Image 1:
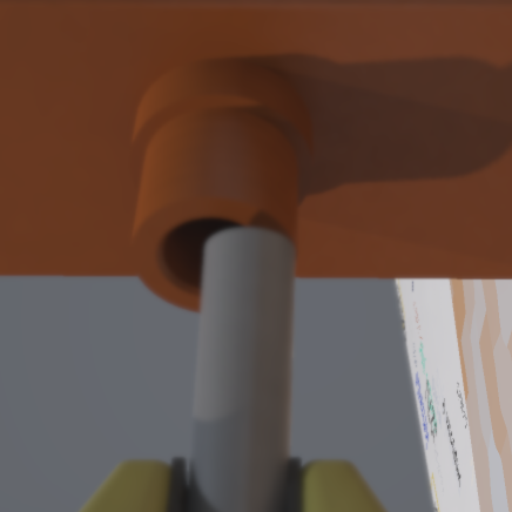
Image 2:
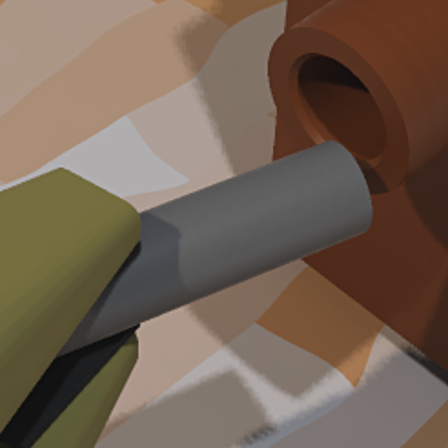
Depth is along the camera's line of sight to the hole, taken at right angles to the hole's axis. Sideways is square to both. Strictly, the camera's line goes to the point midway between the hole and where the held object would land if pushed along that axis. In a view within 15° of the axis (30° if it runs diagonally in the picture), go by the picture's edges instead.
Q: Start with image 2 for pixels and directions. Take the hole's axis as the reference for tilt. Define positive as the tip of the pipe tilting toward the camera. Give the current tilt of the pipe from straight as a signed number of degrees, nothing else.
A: 7
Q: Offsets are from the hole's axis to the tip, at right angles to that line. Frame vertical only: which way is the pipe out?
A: Toward the bottom
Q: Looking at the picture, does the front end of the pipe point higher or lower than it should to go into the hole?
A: lower
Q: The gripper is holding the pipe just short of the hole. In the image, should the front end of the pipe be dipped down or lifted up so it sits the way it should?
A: up
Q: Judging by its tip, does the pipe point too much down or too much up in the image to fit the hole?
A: down
